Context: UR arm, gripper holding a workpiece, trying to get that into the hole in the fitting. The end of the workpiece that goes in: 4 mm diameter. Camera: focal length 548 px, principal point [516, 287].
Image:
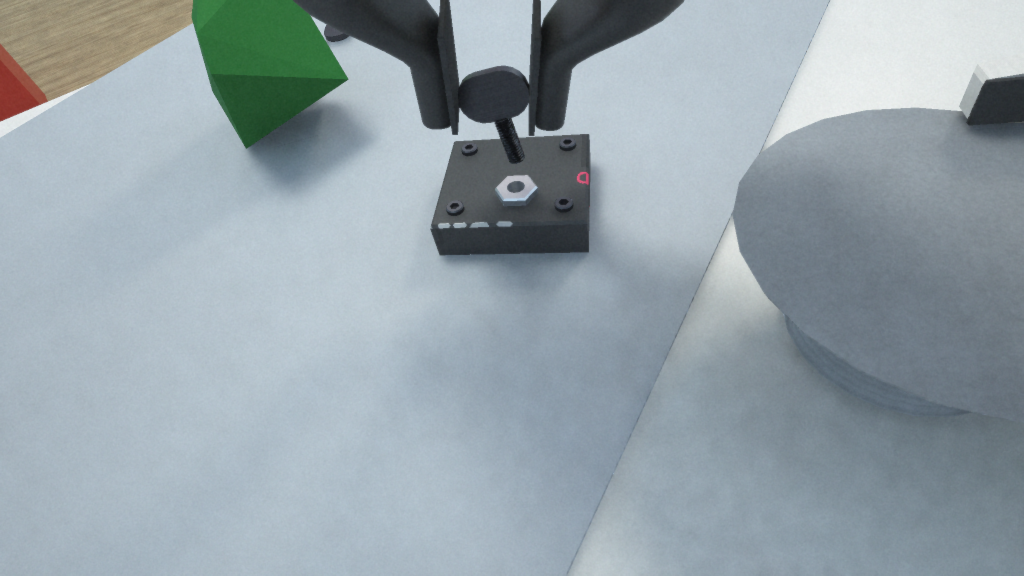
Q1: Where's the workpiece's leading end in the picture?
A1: [517, 159]
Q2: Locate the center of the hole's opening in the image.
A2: [515, 186]
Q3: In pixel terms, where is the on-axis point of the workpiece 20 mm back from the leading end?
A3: [487, 79]
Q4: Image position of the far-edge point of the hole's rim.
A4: [514, 181]
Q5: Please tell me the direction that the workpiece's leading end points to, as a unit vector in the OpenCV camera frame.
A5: [0.30, 0.65, 0.70]
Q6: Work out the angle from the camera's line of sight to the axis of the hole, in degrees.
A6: 51 degrees
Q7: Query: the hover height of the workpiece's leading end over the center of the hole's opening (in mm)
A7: 7.7 mm
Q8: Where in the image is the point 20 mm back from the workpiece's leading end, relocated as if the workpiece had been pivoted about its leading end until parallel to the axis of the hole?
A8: [503, 78]
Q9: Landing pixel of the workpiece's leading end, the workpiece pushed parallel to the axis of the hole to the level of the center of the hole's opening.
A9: [521, 185]
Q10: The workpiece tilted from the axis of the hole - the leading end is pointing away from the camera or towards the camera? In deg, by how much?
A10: Towards, 4 degrees
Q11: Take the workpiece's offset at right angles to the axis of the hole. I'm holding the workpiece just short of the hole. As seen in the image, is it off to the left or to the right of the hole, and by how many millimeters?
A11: To the right, 1.4 mm
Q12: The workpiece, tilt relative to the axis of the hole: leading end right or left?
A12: Right
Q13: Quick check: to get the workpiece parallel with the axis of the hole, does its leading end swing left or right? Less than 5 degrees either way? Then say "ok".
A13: Left
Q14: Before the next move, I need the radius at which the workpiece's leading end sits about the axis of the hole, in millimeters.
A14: 1.4 mm
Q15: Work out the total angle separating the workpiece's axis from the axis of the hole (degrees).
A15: 10 degrees
